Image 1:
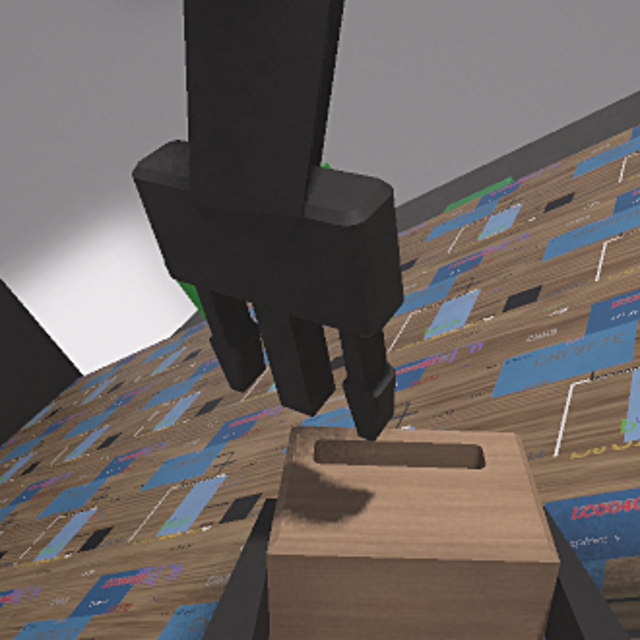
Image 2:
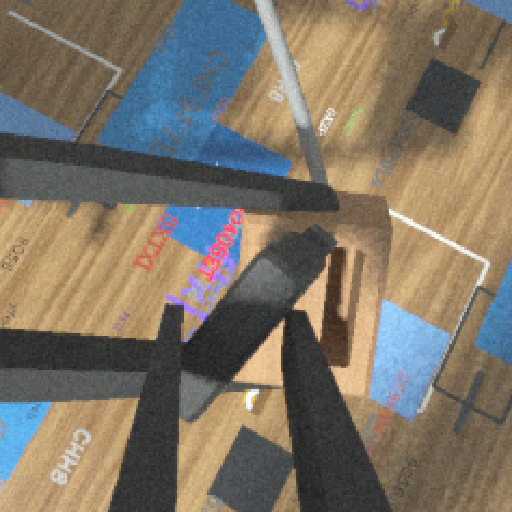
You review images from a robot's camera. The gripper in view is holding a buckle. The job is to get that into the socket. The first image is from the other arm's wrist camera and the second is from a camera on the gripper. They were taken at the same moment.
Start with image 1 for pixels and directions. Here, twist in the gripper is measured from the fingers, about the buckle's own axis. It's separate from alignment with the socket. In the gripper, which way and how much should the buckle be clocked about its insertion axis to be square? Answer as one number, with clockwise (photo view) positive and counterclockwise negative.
-33°

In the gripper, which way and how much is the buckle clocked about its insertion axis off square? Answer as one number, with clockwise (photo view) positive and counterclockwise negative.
33°

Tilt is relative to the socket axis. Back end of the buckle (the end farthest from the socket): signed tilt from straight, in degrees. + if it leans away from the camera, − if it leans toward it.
-15°

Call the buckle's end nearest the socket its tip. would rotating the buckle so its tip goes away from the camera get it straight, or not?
no

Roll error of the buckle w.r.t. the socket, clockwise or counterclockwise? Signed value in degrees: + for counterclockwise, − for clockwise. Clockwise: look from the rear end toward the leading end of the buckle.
-30

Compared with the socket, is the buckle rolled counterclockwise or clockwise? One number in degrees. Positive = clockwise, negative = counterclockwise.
30

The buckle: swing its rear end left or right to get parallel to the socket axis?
right

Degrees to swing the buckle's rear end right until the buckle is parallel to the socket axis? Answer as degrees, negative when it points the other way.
8

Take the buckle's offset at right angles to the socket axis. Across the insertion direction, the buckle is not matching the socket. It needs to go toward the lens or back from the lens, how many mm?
Back from the lens, 12 mm.

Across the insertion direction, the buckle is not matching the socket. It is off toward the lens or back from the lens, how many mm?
Toward the lens, 12 mm.

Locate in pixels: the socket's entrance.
(399, 453)

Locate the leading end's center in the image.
(309, 399)

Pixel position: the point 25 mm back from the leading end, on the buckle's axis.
(274, 258)

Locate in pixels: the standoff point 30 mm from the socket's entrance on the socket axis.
(410, 293)

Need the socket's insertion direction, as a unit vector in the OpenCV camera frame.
[-0.04, 0.89, 0.46]

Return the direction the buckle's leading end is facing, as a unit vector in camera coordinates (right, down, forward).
[0.10, 0.73, 0.67]

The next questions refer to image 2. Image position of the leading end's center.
(288, 279)

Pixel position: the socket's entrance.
(340, 308)

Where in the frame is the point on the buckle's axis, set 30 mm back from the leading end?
(237, 327)

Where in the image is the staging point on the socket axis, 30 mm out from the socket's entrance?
(345, 385)

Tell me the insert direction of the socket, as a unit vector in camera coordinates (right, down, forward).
[0.10, -0.28, 0.96]

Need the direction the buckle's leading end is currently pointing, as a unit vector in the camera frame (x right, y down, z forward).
[0.35, -0.10, 0.93]

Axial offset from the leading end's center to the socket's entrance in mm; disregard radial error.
18 mm

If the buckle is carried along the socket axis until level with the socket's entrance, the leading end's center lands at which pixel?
(291, 243)

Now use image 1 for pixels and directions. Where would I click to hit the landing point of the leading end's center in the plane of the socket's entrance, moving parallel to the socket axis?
(309, 497)

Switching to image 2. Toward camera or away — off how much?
16 mm toward the camera.

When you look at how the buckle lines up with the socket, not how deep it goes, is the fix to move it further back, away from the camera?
Yes
